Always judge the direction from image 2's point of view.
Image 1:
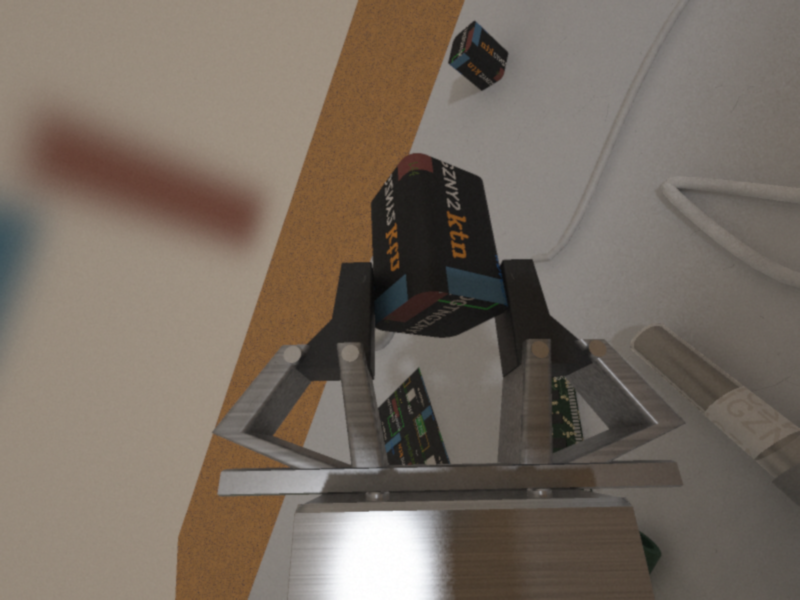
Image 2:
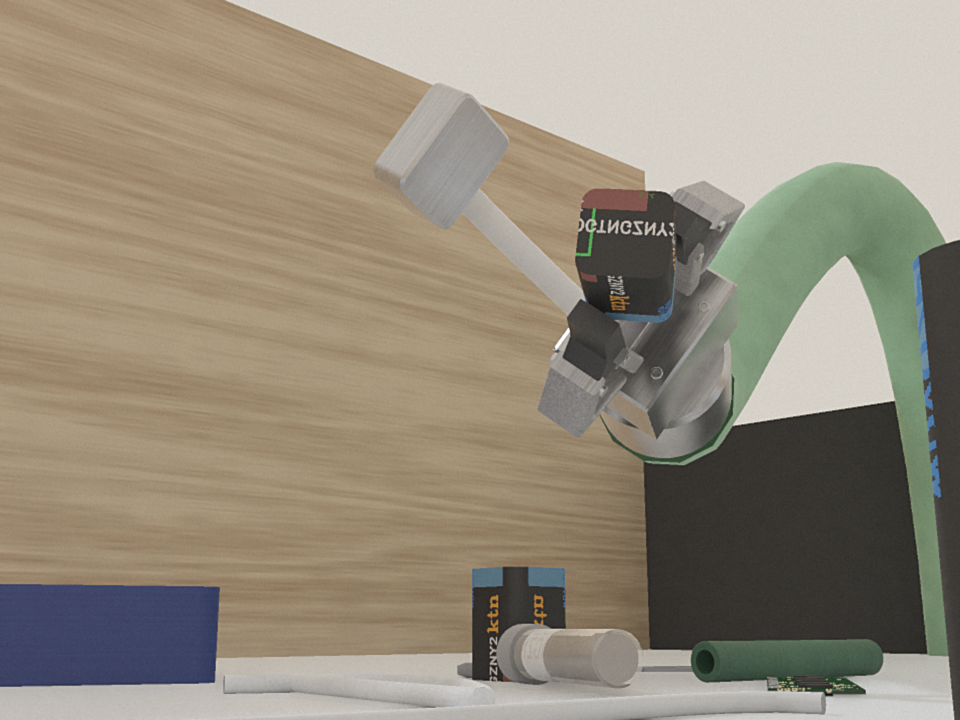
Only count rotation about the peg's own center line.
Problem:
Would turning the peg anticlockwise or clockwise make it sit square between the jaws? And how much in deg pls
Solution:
Clockwise, 30°
